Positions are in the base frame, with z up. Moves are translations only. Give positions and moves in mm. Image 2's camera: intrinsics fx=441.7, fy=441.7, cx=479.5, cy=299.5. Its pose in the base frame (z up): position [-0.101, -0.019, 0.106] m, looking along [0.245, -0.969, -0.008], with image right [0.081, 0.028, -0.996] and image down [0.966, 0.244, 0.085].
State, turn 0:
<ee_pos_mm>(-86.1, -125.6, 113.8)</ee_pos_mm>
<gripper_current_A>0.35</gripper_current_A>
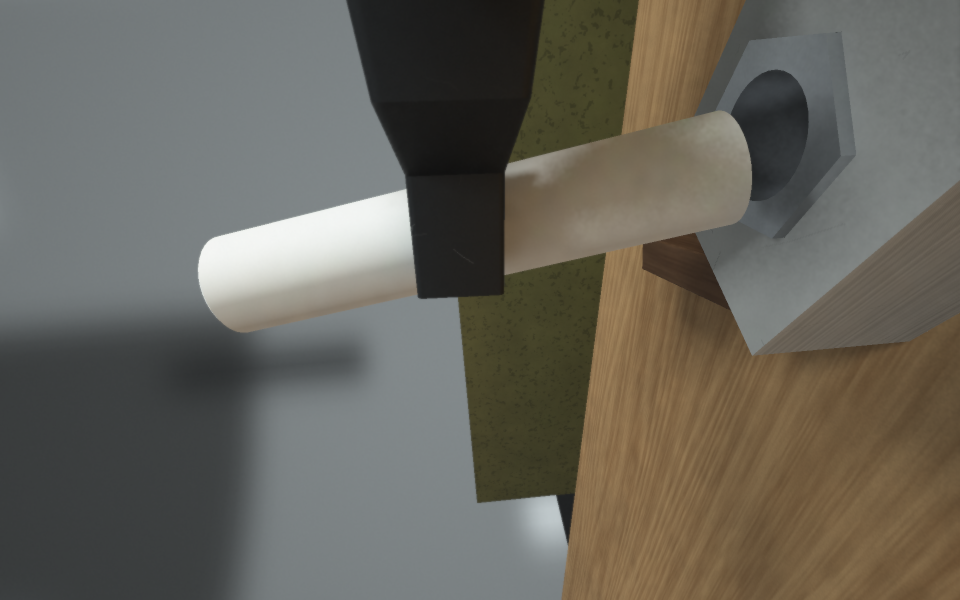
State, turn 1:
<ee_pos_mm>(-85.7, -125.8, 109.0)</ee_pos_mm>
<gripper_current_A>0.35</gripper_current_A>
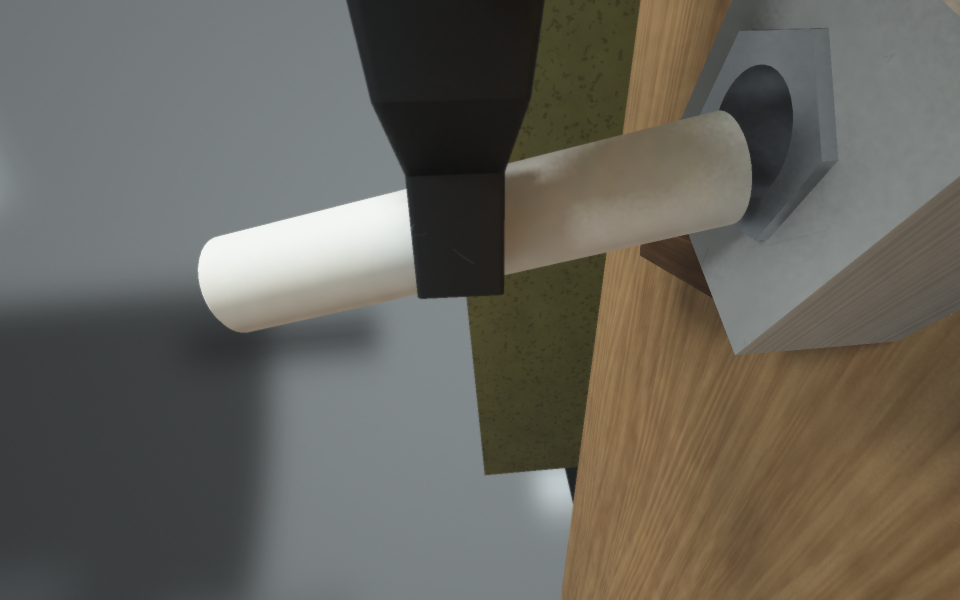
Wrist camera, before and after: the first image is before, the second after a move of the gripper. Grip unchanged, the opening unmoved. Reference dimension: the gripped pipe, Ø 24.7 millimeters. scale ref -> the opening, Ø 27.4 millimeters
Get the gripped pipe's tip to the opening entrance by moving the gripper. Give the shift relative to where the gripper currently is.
(-6.5, 1.0, -4.7)
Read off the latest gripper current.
0.35 A
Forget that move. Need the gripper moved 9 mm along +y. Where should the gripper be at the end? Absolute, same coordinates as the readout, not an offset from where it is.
(-85.7, -116.8, 109.0)
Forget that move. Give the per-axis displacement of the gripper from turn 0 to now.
(0.4, -0.2, -4.8)
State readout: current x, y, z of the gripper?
(-85.7, -125.8, 109.0)
